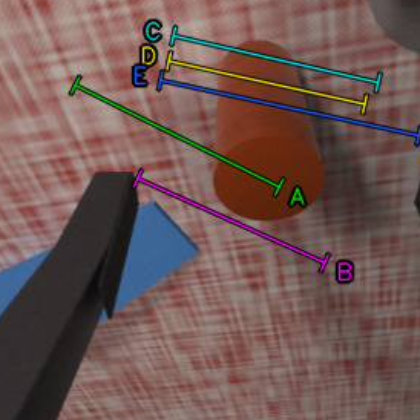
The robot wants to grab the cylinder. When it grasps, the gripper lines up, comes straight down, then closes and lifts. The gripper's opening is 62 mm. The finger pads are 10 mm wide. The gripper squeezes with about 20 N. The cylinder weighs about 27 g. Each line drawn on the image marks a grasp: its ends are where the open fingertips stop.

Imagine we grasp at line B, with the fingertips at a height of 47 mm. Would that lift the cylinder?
No.
